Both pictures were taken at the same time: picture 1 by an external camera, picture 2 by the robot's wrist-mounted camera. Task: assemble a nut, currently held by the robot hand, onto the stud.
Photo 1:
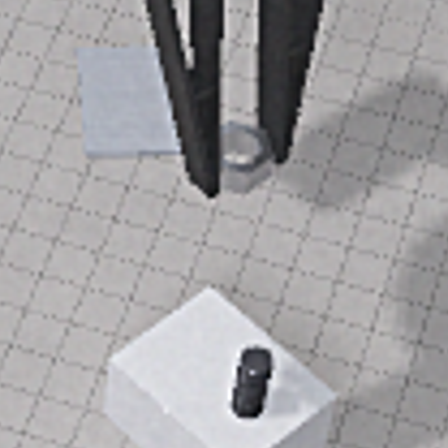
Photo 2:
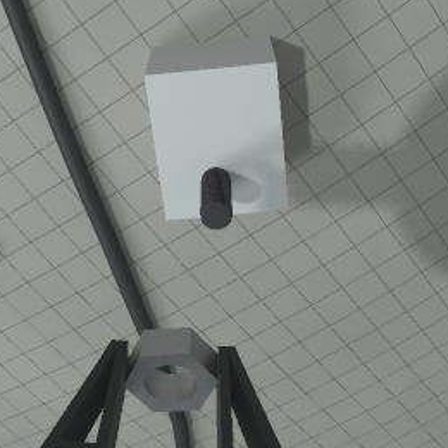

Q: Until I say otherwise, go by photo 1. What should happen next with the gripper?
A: Move the nut 12 mm right and 1 mm toward the camera. Then push it straight on.
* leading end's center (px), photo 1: (235, 169)
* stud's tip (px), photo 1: (257, 358)
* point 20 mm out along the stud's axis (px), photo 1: (267, 305)
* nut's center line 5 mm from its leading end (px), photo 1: (238, 153)
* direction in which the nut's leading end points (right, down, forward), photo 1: [0.02, 0.55, 0.83]
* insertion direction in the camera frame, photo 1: [0.02, 0.55, 0.84]
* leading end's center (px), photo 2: (172, 356)
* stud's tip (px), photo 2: (216, 217)
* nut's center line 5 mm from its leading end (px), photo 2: (171, 376)
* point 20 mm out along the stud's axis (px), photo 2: (216, 263)
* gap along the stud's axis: 61 mm
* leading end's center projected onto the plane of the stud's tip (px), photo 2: (185, 183)
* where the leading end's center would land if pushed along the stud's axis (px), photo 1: (205, 345)
